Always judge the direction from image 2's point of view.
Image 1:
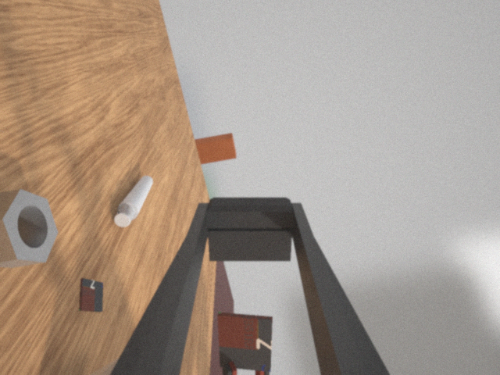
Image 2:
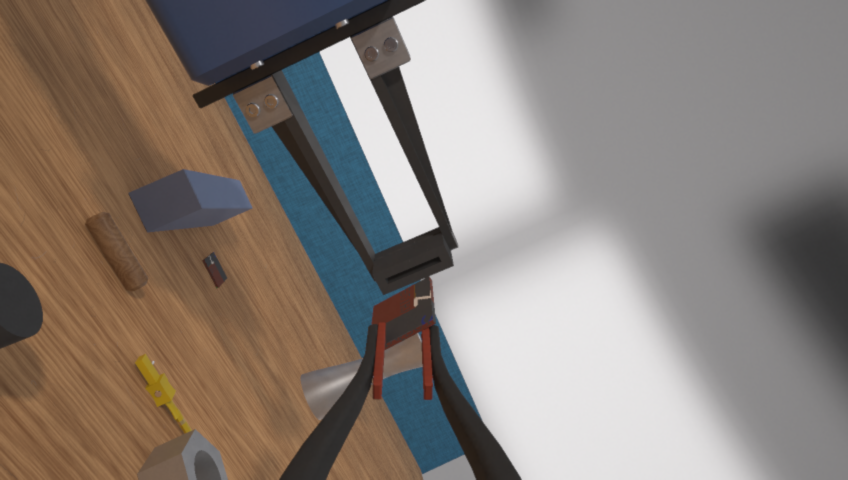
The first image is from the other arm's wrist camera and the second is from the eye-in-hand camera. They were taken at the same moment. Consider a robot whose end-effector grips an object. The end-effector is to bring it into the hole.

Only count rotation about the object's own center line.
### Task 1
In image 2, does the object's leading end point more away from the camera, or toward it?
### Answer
away

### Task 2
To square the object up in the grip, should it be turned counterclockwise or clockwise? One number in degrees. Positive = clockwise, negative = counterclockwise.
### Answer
31.7
